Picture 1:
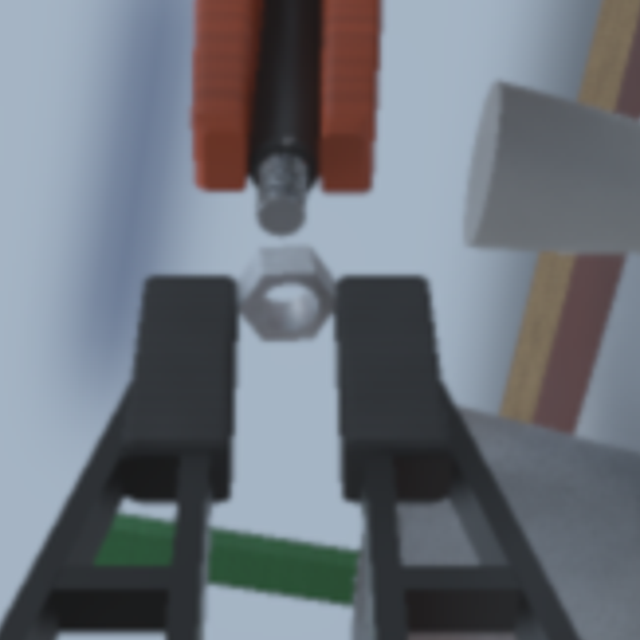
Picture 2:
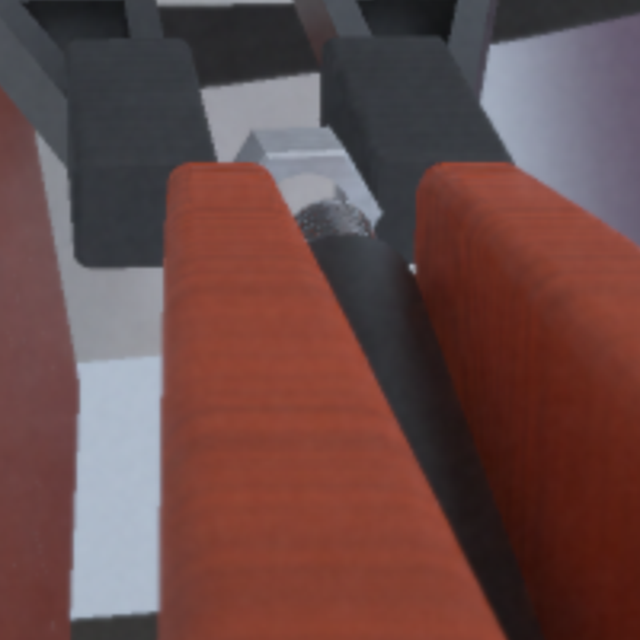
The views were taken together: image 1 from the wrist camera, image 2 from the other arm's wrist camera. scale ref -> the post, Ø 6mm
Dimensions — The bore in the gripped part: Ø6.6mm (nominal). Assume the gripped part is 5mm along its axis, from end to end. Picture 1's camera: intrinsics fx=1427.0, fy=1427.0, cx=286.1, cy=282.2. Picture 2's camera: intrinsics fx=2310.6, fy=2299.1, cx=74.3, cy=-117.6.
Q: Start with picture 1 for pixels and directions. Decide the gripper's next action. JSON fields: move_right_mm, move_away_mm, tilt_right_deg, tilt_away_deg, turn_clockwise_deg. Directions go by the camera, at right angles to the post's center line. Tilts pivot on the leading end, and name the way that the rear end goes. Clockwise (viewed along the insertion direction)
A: {"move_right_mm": -0.8, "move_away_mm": -2.0, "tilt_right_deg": -7, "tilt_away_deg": 0, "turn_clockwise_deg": 0}
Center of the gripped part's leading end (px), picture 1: (284, 278)
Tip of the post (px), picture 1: (281, 217)
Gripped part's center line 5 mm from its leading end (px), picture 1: (288, 307)
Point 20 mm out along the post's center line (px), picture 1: (274, 330)
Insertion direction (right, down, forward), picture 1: [0.03, -0.63, 0.78]
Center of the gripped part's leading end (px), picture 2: (304, 218)
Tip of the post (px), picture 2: (328, 239)
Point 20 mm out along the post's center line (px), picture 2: (299, 135)
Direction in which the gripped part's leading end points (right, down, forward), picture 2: [0.12, 0.23, -0.97]
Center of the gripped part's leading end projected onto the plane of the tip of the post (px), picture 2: (317, 268)
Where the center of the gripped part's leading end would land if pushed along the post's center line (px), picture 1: (286, 231)
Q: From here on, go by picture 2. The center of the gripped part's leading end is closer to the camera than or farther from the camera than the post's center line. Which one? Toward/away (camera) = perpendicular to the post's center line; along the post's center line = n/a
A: Farther
